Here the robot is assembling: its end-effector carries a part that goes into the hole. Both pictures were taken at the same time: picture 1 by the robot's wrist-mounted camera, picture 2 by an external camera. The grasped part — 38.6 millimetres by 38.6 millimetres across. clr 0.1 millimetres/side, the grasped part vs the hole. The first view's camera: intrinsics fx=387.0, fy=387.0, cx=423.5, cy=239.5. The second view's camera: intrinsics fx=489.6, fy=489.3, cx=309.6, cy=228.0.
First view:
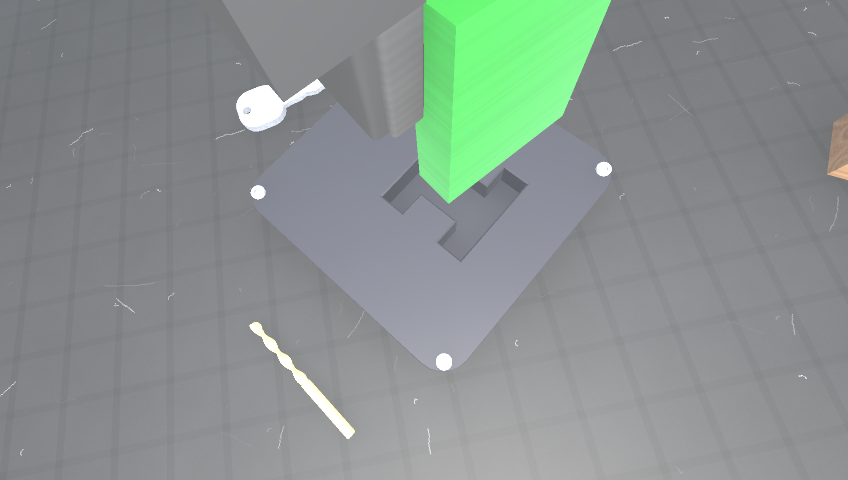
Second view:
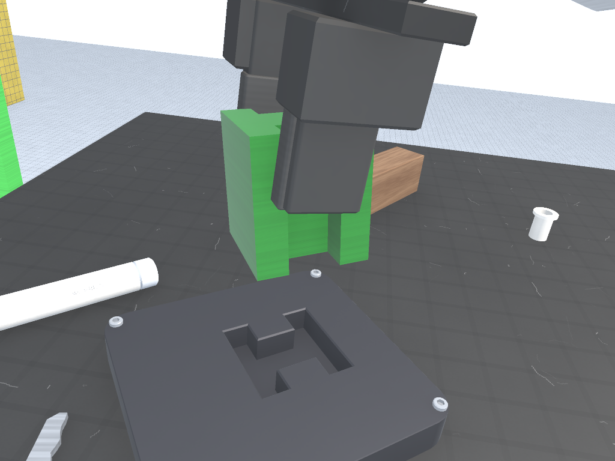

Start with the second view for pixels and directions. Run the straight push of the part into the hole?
No. Tilt the part's top 5 deg right and 4 deg towards the camera, pivoting on its bottom. Turn it 8 deg counterclockwise, as seen from its top. Then push it straight in.

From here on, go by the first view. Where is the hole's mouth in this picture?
x=454, y=189

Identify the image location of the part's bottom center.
x=455, y=111

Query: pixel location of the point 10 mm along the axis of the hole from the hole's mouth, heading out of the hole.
x=454, y=177

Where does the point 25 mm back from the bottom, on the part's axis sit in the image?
x=459, y=23

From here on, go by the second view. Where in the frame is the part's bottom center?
x=295, y=245

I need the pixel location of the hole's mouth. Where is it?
x=286, y=347

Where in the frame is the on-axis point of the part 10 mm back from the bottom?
x=294, y=219

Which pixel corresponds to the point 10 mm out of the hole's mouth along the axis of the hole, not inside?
x=288, y=328

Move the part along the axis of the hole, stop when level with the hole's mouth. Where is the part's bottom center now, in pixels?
x=286, y=347

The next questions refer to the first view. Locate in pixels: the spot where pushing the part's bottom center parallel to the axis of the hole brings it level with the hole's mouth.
x=454, y=189
